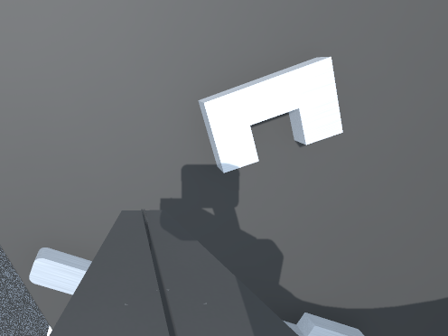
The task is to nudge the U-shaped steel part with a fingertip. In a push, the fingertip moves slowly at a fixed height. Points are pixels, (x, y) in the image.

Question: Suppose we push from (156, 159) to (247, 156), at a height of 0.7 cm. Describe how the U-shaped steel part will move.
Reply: It slides, and turns counterclockwise by about 25° (seen from above).
